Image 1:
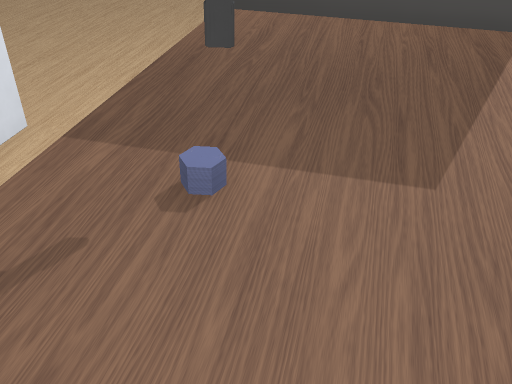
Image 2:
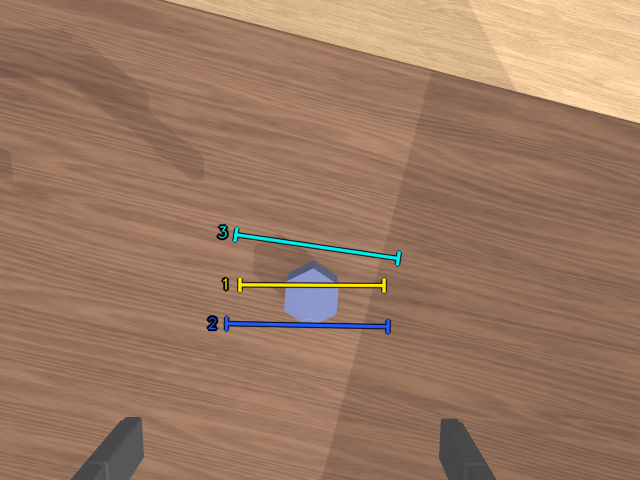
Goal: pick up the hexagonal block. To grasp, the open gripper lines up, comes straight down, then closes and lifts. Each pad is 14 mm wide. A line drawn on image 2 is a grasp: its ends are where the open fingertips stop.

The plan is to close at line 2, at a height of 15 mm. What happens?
It slips out as the fingers close.
